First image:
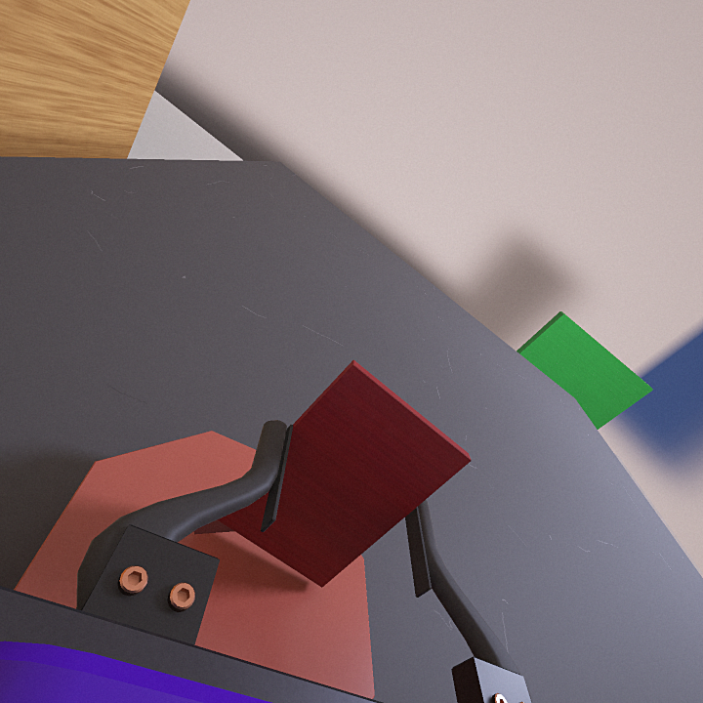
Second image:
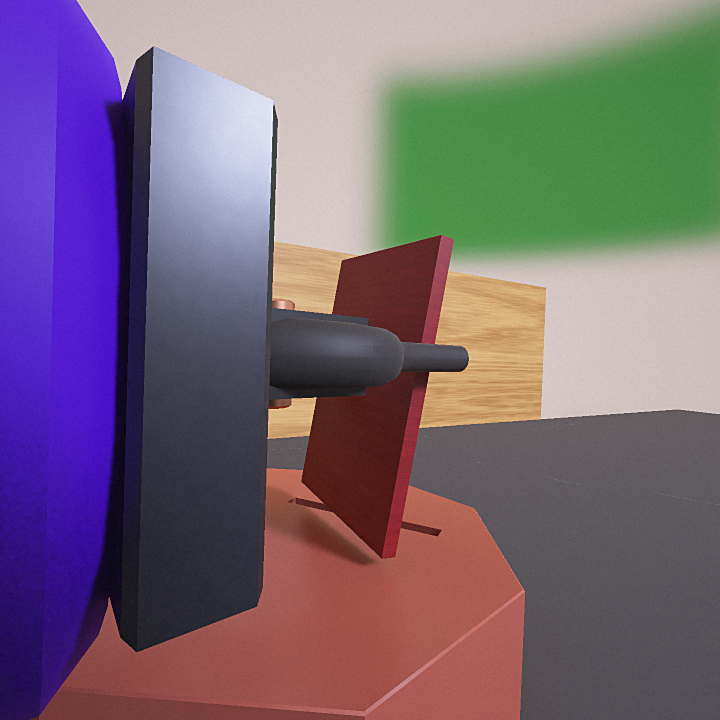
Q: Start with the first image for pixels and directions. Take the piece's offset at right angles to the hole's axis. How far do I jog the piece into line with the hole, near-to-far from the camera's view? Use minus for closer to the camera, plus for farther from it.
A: +6.4 mm
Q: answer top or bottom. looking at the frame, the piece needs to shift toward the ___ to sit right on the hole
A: top
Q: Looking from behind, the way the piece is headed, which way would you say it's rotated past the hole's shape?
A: Clockwise.
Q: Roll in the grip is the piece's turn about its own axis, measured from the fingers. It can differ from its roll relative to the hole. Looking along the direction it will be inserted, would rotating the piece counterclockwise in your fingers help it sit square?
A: Yes
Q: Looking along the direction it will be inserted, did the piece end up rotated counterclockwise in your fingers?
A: No
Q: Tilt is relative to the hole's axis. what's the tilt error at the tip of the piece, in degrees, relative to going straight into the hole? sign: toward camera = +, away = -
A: +8.4°
